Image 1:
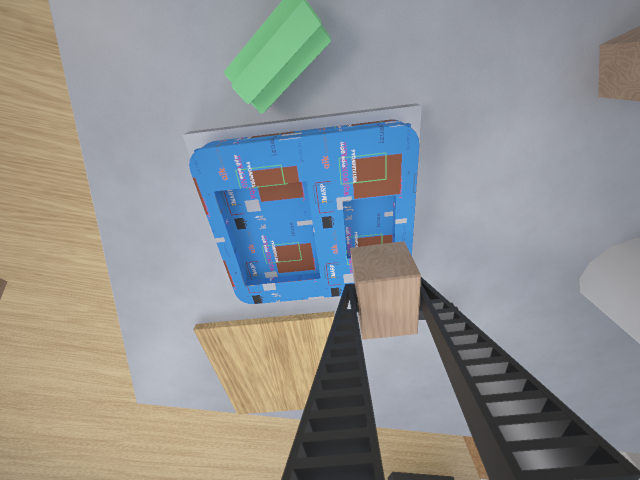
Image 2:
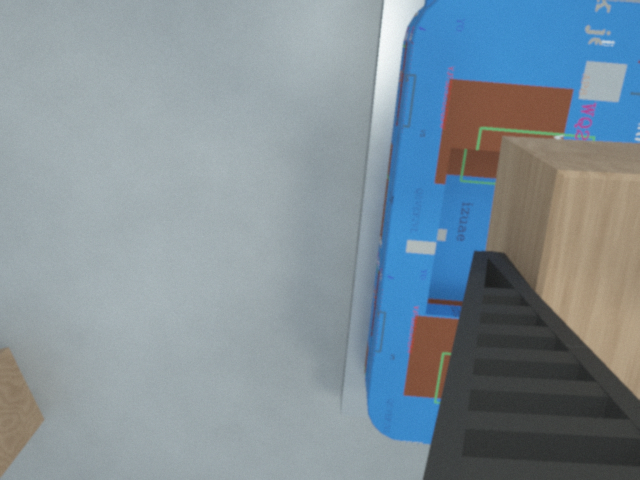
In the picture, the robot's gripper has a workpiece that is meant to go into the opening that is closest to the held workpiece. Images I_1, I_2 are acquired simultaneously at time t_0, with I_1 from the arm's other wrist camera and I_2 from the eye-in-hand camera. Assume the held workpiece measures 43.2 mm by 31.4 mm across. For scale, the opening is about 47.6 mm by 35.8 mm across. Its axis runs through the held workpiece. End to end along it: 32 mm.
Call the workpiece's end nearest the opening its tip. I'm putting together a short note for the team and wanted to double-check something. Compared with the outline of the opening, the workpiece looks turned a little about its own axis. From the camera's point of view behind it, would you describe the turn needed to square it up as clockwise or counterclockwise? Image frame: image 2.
Clockwise

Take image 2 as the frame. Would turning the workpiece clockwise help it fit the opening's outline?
Yes.

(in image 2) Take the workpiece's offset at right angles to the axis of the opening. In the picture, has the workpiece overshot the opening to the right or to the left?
It has overshot to the right.

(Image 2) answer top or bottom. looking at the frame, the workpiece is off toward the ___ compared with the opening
top
